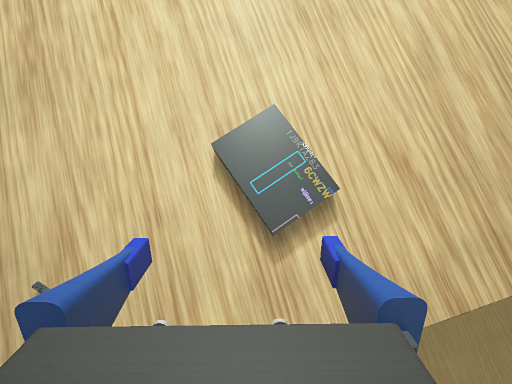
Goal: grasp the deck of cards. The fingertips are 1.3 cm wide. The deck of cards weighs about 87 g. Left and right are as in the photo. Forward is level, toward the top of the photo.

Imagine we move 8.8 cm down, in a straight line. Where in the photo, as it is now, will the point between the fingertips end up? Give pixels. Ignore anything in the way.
(243, 248)

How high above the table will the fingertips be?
-1.4 cm

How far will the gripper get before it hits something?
About 7.2 cm

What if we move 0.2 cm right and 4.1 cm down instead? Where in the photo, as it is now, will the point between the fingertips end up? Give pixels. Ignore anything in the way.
(243, 248)

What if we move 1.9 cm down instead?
(238, 249)
